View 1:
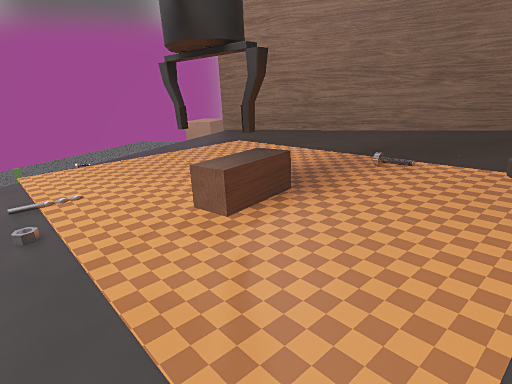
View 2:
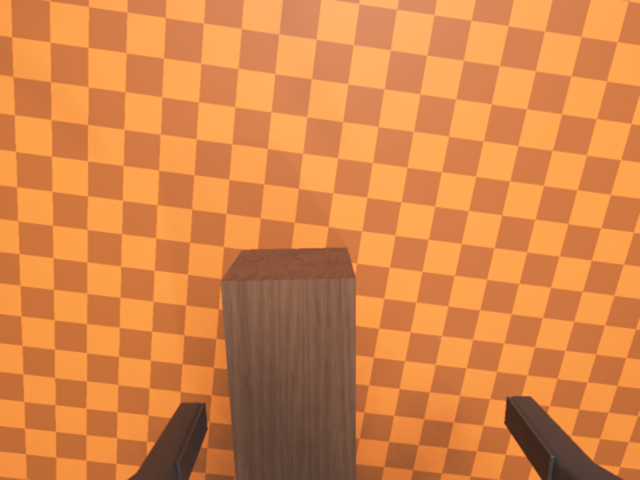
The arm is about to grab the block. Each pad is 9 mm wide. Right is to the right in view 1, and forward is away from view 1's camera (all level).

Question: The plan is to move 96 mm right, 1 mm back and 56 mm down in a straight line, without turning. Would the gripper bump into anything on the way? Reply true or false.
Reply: true
